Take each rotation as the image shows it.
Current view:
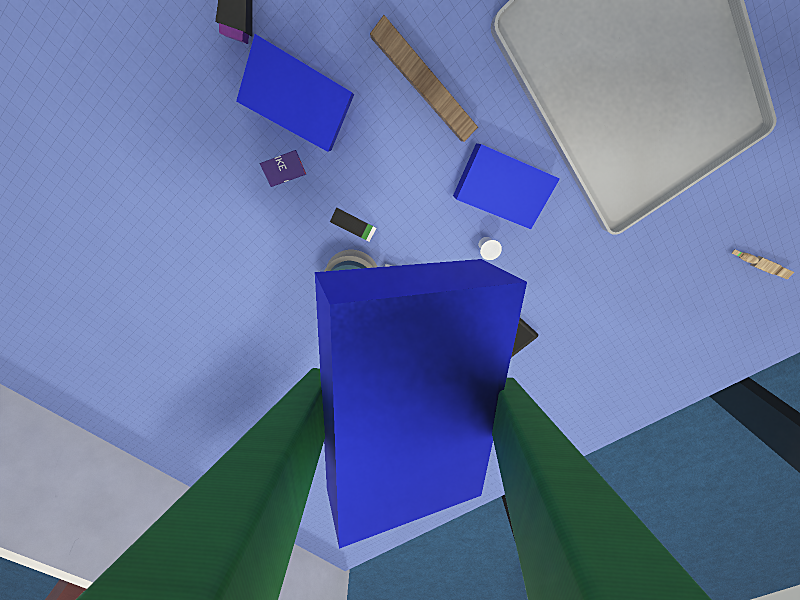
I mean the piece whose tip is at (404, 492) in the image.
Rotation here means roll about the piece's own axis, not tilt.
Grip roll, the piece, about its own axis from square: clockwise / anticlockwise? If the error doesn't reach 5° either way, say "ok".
anticlockwise
